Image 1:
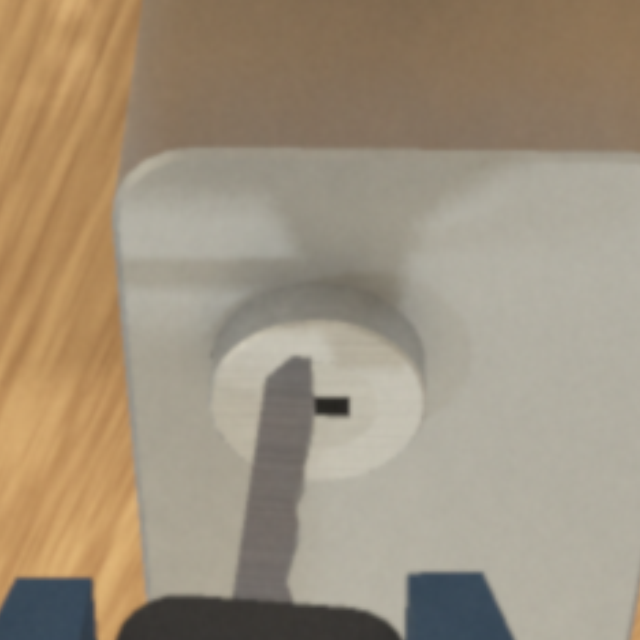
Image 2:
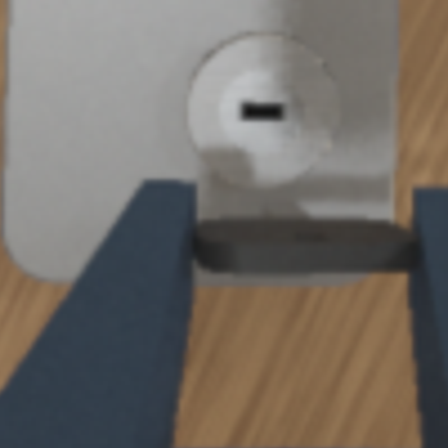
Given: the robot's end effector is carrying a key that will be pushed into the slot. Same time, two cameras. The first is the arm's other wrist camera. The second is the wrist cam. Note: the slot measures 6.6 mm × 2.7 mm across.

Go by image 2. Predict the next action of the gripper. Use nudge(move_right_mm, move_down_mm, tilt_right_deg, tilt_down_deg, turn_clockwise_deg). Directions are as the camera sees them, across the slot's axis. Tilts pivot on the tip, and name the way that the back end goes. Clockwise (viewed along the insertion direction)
nudge(-1.2, -12.1, -5, 5, 0)
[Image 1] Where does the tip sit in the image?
(301, 364)
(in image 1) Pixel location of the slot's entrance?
(317, 406)
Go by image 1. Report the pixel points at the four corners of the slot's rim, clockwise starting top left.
(284, 396), (350, 396), (350, 416), (284, 415)
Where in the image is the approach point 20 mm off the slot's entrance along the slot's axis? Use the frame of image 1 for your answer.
(315, 554)
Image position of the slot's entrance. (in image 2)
(262, 111)
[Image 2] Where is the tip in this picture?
(270, 206)
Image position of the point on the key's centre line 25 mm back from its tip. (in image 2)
(289, 228)
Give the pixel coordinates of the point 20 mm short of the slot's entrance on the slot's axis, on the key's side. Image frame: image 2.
(262, 132)
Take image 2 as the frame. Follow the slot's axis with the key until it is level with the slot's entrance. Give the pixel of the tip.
(270, 196)
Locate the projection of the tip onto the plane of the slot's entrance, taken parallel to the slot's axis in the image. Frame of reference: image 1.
(303, 313)
